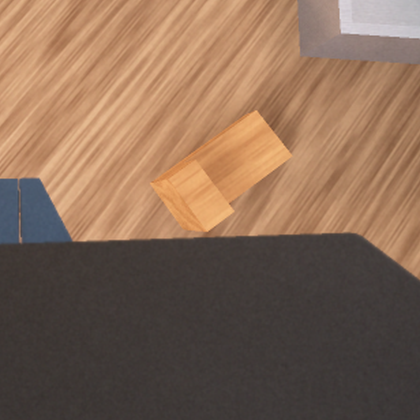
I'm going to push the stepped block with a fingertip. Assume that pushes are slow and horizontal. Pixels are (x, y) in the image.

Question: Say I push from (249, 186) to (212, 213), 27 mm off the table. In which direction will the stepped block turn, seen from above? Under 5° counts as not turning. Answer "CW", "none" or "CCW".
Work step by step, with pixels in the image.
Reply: In the image, it goes mostly left.
The center of mass is at (213, 176). Projected to the push's height, it's at (221, 174).
The push's line passes below the center of mass.
Pushing left, below the center of mass, turns it clockwise.
Answer: CW
